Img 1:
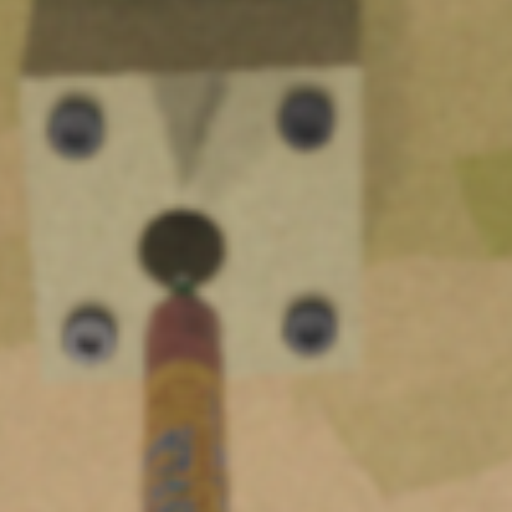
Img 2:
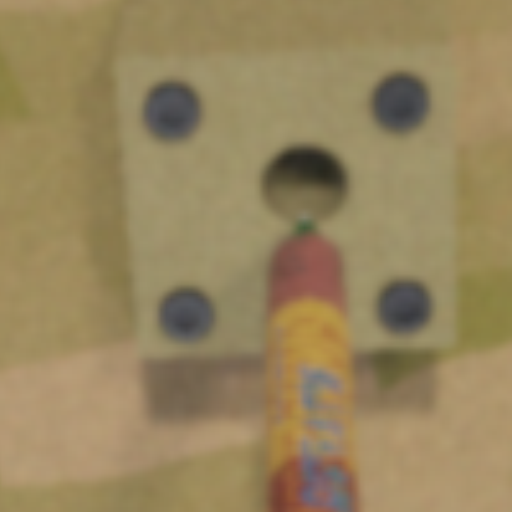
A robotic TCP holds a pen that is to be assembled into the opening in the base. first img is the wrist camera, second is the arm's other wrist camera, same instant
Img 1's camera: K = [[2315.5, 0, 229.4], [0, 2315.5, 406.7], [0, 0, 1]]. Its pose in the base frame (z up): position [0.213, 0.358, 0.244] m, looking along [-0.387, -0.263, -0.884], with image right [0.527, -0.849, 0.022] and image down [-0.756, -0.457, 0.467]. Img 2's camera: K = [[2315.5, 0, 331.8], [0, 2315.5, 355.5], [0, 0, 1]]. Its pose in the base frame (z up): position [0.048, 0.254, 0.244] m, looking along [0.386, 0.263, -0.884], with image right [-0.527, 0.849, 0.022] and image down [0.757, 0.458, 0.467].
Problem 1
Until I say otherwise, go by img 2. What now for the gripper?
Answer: It's lined up and straight, so slide it straight in.
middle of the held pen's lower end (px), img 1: (183, 277)
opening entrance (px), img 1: (182, 249)
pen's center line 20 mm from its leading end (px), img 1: (184, 366)
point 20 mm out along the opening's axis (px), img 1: (183, 334)
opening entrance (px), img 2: (304, 187)
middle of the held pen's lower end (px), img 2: (304, 217)
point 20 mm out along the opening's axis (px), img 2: (307, 270)
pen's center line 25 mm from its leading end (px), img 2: (308, 330)
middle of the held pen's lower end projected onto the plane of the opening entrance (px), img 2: (304, 188)
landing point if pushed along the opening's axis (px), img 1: (182, 248)

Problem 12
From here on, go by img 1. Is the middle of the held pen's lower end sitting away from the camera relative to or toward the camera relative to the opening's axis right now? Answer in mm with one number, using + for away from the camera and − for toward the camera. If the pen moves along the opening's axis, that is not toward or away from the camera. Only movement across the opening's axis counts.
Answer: -0.1
